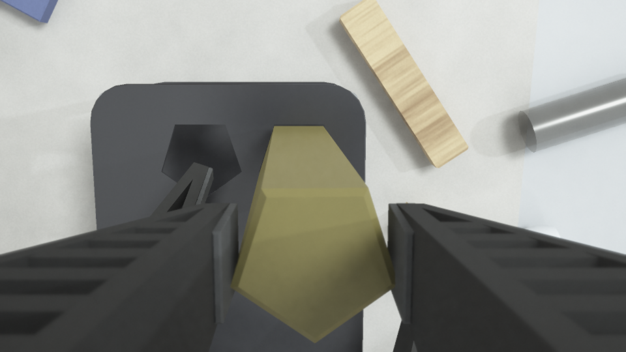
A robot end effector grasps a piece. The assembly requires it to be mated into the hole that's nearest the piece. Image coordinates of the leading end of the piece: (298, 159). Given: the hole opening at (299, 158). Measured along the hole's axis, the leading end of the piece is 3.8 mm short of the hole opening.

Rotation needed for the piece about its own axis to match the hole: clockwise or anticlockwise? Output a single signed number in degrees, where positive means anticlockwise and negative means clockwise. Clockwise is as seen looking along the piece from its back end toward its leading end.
0
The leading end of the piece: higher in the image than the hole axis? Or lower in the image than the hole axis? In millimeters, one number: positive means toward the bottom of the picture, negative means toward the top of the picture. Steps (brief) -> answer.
Leading end at (298, 159), hole at (299, 158)
Gap along the axis ≈ 3.8 mm
Pushed straight in, it lands at (299, 157)
Its miss has a component of 1.2 px toward the top of the picture
Scale that way ≈ 2.74 px/mm
Offset = 1.2 / 2.74 = 0.4 mm
Answer: -0.4
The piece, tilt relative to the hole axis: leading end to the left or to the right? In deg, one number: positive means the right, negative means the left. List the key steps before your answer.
Leading end at (298, 159)
50 mm back along its center line: (302, 184)
If it were straight, that would be at (294, 184)
The difference has a component of 8.3 px to the right
At about 3.65 px/mm, that's 8.3 / 3.65 = 2.3 mm
Its back end leans asin(2.3 / 50) = 3° that way, so its leading end points to the left
Answer: -3
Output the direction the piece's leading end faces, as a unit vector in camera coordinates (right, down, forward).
[-0.05, -0.17, 0.99]
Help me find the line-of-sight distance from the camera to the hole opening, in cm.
21.9 cm
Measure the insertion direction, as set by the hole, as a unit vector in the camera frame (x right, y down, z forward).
[0.00, -0.16, 0.99]
